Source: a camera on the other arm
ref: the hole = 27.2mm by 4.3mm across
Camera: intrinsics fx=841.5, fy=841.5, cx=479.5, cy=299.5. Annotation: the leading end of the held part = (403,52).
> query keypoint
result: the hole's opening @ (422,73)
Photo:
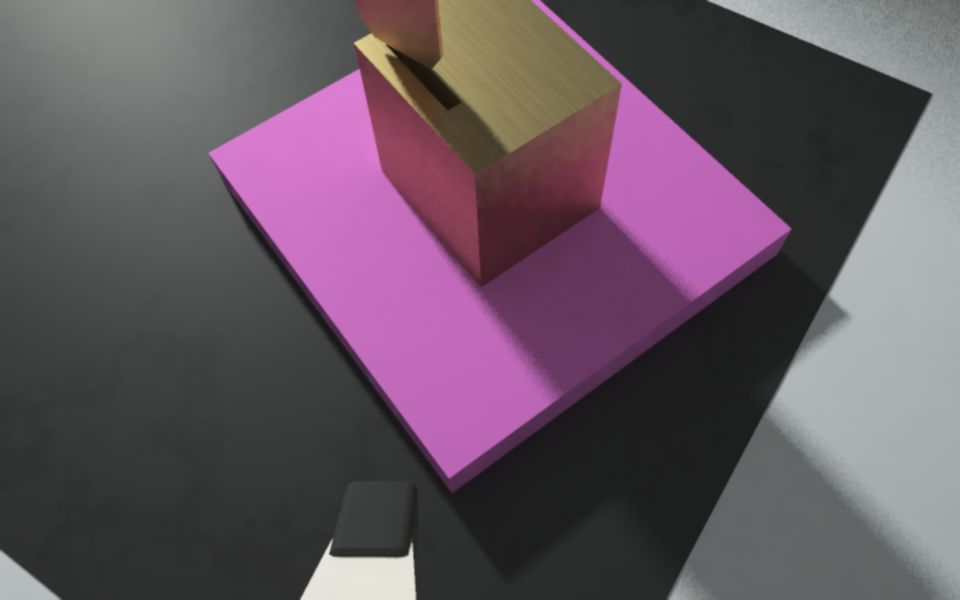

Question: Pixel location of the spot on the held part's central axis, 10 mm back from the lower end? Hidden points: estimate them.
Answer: (399,29)

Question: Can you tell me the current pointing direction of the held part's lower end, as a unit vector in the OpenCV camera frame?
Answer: [0.01, 0.27, 0.96]

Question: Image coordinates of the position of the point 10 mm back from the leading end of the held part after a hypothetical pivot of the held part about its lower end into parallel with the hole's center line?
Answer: (399,22)

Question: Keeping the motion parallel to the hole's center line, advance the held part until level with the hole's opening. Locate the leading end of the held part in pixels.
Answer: (404,56)

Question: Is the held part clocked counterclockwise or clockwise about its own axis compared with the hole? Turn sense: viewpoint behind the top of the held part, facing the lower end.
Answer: Counterclockwise

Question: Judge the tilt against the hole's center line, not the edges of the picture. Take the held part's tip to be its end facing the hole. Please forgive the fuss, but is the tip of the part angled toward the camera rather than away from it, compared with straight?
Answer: No

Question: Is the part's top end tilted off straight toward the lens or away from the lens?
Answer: Toward the lens, 11.8 degrees.

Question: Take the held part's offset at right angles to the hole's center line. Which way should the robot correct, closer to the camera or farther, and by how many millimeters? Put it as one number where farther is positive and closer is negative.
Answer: -6.4 mm

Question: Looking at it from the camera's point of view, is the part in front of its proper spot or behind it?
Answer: behind
